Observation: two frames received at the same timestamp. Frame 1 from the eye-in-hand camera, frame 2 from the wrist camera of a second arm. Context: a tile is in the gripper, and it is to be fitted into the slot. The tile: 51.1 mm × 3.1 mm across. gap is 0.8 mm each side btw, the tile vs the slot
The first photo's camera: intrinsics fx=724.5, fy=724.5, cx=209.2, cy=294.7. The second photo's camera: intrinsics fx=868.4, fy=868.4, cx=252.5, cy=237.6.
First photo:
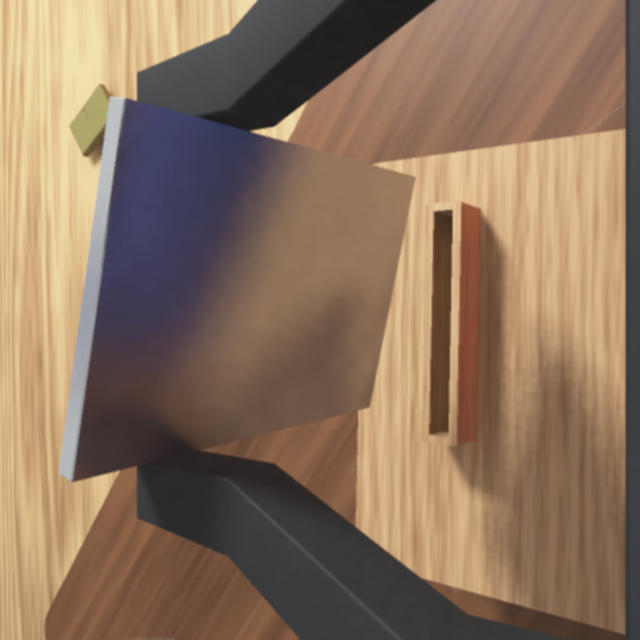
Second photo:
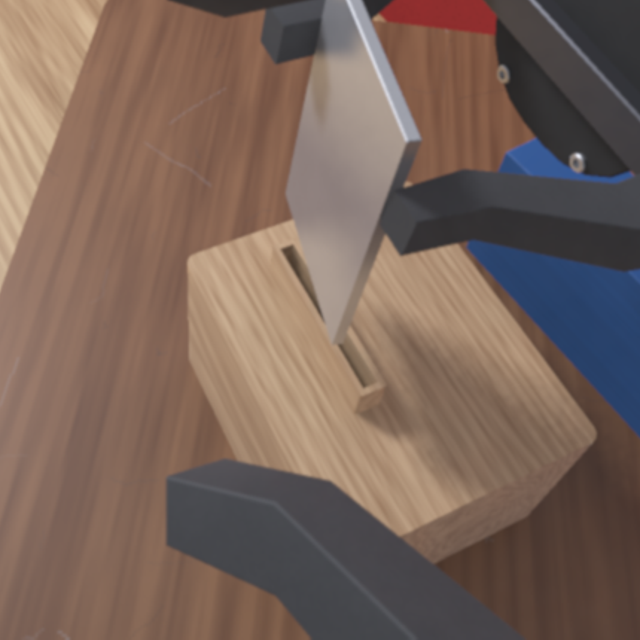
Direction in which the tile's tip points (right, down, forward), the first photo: [0.65, 0.00, 0.76]
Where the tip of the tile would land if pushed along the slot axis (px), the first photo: x=425, y=297
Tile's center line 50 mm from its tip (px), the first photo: x=244, y=294
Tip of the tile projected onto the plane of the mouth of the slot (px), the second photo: x=305, y=301
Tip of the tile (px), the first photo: x=386, y=293
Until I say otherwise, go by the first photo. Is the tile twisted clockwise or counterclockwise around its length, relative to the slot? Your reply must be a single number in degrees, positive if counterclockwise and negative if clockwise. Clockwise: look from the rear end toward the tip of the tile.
-12.4
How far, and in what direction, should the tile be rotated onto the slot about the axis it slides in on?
12.4 degrees counterclockwise
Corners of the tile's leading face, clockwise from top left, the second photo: x=285, y=194, x=295, y=192, x=342, y=343, x=331, y=345
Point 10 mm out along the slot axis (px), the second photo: x=330, y=293
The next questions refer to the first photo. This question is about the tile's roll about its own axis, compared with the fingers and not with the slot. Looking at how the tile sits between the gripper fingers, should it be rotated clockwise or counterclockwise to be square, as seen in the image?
Counterclockwise
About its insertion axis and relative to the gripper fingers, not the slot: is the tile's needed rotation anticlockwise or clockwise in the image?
anticlockwise
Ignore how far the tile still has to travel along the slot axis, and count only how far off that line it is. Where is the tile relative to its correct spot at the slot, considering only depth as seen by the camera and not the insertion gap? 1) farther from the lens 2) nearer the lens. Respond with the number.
1
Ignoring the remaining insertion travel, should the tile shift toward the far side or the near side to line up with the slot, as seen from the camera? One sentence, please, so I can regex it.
It should shift toward the near side.
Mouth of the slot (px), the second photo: x=326, y=312
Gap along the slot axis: 19 mm
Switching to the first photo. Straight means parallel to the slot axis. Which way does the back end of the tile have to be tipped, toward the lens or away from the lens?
Away from the lens
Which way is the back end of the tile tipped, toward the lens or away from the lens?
Toward the lens
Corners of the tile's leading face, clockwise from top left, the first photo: x=402, y=175, x=416, y=176, x=370, y=407, x=357, y=403
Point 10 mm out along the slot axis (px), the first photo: x=421, y=321
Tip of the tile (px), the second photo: x=312, y=264
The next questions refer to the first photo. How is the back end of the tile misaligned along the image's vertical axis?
Tilted down
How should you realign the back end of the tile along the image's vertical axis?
Tilt it up
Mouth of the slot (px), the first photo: x=441, y=322
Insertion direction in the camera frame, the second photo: [-0.05, 0.60, 0.80]
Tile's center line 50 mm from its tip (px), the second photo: x=344, y=150
